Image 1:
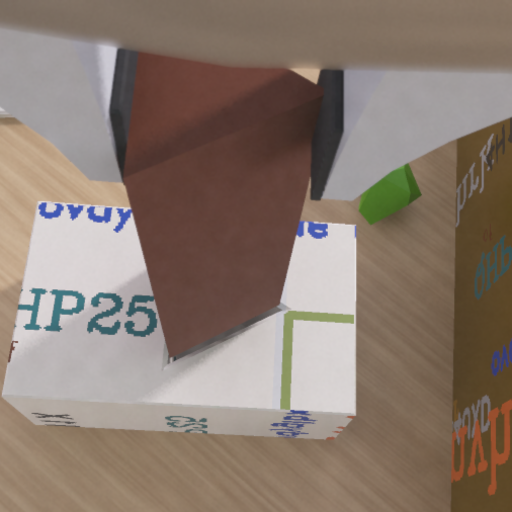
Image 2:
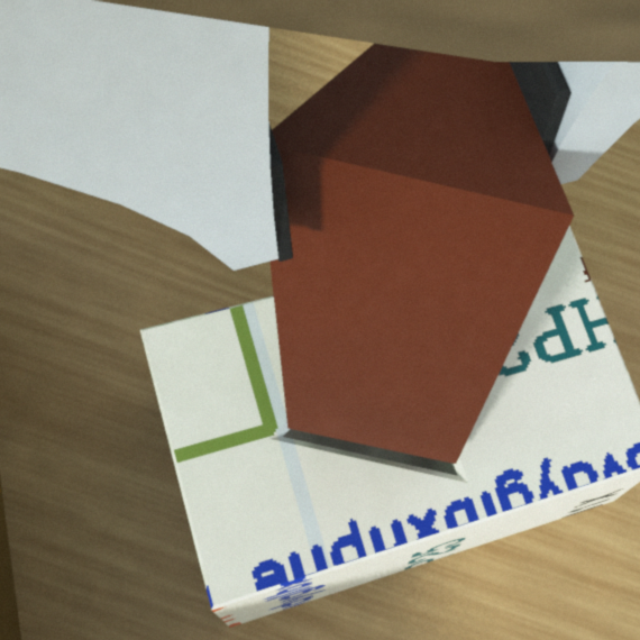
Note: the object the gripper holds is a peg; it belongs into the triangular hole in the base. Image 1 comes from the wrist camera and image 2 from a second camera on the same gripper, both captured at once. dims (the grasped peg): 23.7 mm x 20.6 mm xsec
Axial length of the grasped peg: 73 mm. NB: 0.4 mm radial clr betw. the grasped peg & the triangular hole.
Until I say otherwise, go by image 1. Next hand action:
It's lined up and straight, so slide it straight in.
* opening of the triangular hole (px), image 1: [210, 303]
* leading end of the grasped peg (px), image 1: [210, 301]
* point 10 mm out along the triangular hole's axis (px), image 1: [210, 286]
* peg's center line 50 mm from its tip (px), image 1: [205, 183]
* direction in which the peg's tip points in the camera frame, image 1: [-0.10, 0.35, 0.93]
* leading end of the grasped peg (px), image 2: [382, 400]
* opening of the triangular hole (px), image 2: [382, 406]
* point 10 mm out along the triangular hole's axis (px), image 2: [386, 385]
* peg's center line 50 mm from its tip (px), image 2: [411, 240]
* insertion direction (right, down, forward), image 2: [-0.15, 0.34, 0.93]
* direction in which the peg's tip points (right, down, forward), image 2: [-0.15, 0.36, 0.92]
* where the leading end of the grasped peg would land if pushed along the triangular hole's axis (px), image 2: [381, 404]
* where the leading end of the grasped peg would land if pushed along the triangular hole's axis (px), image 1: [210, 304]
